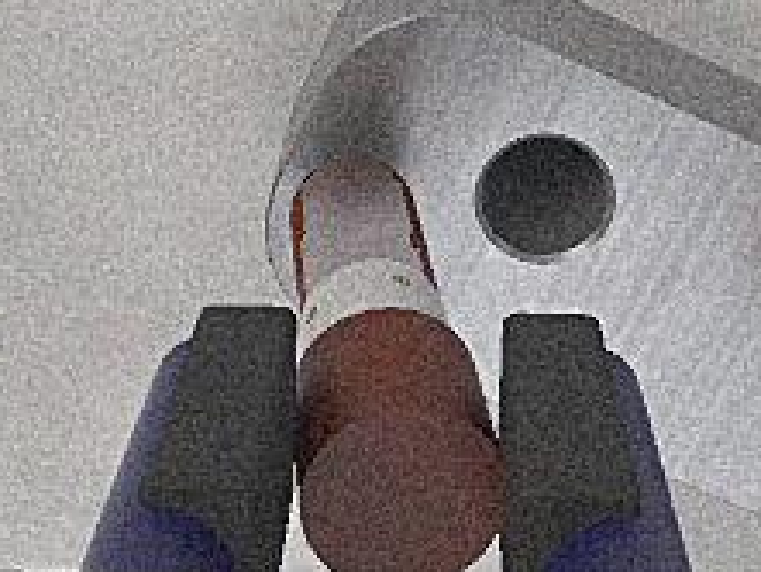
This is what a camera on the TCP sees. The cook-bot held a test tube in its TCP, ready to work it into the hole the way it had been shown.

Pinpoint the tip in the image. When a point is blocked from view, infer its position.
(351, 209)
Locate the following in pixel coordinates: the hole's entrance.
(544, 199)
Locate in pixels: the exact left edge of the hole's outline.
(480, 200)
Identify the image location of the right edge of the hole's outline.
(608, 198)
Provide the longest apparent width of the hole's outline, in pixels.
128
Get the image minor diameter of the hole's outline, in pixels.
117
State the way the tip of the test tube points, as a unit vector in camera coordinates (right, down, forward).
[-0.13, -0.27, 0.95]
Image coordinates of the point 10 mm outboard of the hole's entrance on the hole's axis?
(553, 255)
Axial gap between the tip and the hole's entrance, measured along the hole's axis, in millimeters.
4.5 mm
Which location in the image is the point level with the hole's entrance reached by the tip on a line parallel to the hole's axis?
(354, 186)
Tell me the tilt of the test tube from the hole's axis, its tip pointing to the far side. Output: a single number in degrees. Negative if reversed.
0
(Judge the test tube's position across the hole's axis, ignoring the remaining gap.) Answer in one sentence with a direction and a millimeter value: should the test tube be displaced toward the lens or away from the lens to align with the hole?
It should be displaced 1.4 mm away from the lens.
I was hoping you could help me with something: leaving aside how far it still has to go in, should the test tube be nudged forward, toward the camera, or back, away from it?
back
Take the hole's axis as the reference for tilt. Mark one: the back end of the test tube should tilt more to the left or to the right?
left
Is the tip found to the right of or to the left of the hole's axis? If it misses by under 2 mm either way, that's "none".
left
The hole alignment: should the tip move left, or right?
right
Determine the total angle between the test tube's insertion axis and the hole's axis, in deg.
7
